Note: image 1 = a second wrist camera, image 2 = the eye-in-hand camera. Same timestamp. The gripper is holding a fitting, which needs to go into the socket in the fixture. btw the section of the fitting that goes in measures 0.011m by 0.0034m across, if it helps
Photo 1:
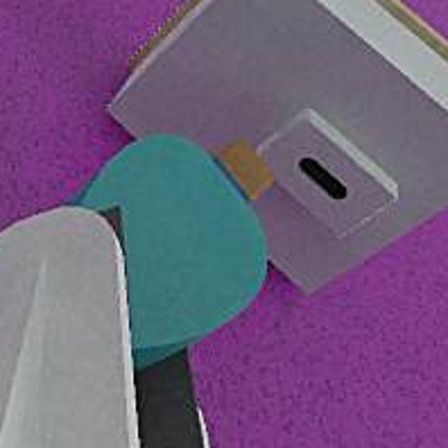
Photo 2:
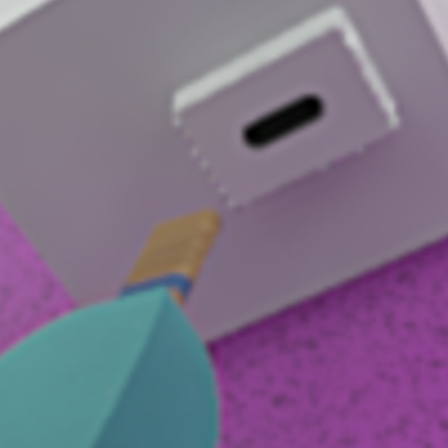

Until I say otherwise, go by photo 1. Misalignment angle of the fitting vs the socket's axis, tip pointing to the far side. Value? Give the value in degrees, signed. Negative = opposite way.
10
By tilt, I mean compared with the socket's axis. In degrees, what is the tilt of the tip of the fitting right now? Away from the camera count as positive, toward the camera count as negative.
+10°
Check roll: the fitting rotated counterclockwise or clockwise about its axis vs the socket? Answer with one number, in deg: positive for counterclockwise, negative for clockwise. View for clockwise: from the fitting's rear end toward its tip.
-1
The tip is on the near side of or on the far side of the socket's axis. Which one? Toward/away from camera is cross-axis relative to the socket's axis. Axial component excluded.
Near side
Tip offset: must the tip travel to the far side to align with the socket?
Yes
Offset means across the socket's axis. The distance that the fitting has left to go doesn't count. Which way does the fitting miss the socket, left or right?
left
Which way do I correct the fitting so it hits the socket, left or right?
right
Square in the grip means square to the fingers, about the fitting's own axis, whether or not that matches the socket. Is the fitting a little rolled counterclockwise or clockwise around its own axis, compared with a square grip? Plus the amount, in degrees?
34° counterclockwise
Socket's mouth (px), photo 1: x=322, y=178
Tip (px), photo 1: x=253, y=160
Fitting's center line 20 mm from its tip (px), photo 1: x=213, y=195
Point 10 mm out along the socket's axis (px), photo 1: x=318, y=206
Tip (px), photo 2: x=188, y=225
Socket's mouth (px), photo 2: x=283, y=122
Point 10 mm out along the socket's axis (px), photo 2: x=280, y=162
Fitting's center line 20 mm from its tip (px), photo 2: x=137, y=326
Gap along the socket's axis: 10 mm
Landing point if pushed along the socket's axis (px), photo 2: x=194, y=185
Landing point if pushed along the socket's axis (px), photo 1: x=261, y=136
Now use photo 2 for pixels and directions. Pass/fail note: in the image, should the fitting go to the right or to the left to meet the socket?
To the right
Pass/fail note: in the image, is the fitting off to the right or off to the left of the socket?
Off to the left
